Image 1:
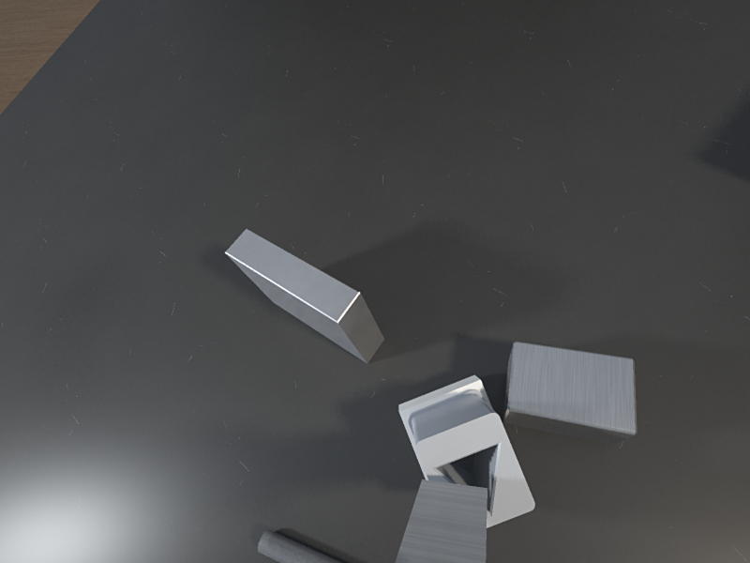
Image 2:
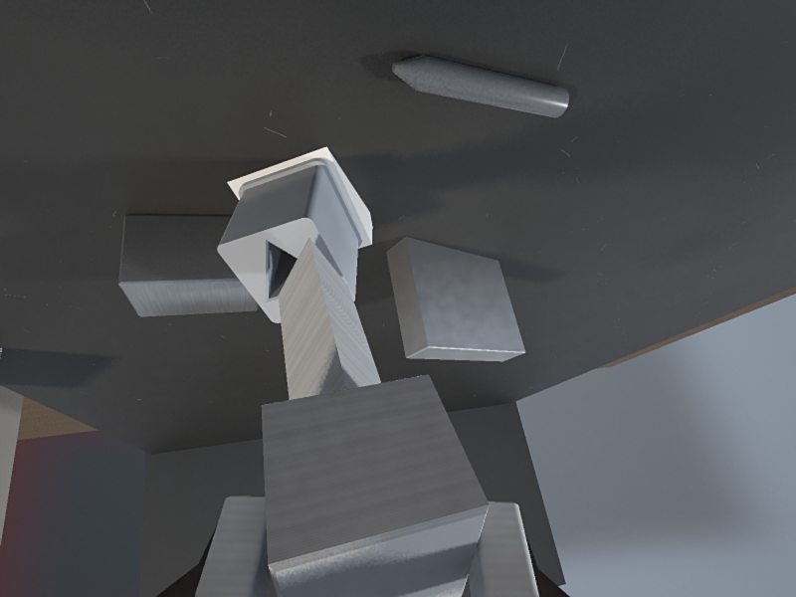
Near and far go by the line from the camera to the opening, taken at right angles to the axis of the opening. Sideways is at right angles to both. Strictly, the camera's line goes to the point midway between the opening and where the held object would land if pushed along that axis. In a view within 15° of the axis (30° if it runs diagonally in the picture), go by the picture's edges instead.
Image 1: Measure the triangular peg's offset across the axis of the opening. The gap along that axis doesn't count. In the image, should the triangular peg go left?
No

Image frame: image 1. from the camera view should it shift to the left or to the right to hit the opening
to the right

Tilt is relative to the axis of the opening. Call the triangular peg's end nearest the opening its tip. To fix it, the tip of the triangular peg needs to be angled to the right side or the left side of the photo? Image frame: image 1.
It needs to be angled to the left side.

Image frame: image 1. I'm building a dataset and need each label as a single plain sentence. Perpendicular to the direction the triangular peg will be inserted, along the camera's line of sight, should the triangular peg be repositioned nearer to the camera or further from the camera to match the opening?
It should be repositioned nearer to the camera.

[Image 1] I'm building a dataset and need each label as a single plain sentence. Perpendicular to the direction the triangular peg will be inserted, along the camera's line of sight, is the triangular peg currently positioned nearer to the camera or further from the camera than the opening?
It is positioned further from the camera.

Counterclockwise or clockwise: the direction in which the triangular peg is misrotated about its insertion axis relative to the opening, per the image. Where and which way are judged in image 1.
clockwise
